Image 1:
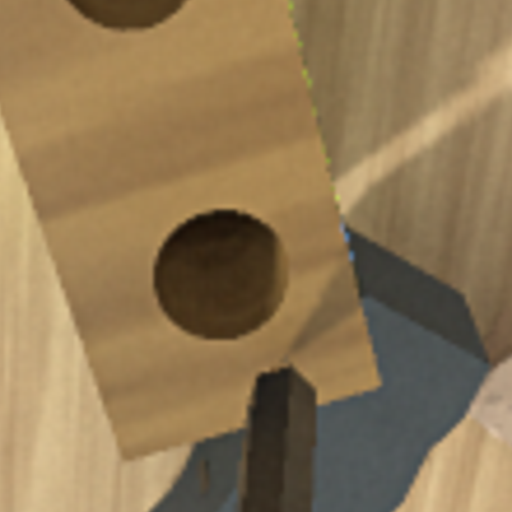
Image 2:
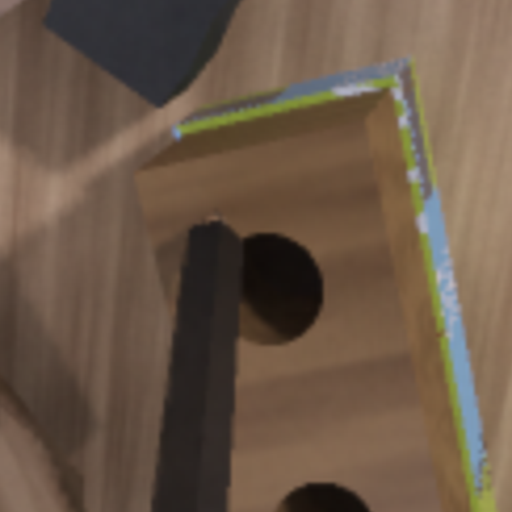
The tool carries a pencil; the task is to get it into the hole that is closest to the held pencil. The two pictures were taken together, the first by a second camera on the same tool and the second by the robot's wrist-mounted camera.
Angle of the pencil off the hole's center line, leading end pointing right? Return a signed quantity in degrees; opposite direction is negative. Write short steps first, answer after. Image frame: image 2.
Leading end at (216, 214)
50 mm back along its center line: (200, 384)
If it were straight, that would be at (124, 310)
The difference has a component of 71.9 px right
At about 9.56 px/mm, that's 71.9 / 9.56 = 7.5 mm
Its rear end leans asin(7.5 / 50) = 9° that way, so its leading end points left
Final answer: -9
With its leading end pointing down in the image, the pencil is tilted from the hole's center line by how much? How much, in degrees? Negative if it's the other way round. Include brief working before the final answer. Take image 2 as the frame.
Leading end at (216, 214)
50 mm back along its center line: (200, 384)
If it were straight, that would be at (124, 310)
The difference has a component of 74.5 px down in the image
At about 9.68 px/mm, that's 74.5 / 9.68 = 7.7 mm
Its rear end leans asin(7.7 / 50) = 9° that way, so its leading end points up in the image
Final answer: -9
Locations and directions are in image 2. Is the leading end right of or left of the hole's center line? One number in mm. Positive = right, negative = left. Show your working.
Leading end at (216, 214), hole at (268, 290)
Gap along the axis ≈ 1.0 mm
Pushed straight in, it lands at (217, 212)
Its miss has a component of 50.5 px left
Scale that way ≈ 7.82 px/mm
Offset = 50.5 / 7.82 = 6.5 mm
Final answer: -6.5
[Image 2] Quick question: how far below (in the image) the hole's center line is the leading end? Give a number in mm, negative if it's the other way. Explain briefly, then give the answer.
Leading end at (216, 214), hole at (268, 290)
Gap along the axis ≈ 1.0 mm
Pushed straight in, it lands at (217, 212)
Its miss has a component of 75.8 px up in the image
Scale that way ≈ 8.07 px/mm
Offset = 75.8 / 8.07 = 9.4 mm
Final answer: -9.4
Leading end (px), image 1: (285, 360)
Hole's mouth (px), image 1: (221, 276)
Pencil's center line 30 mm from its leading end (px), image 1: (276, 469)
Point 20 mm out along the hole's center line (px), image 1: (243, 372)
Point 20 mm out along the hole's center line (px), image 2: (240, 329)
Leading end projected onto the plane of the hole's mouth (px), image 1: (284, 355)
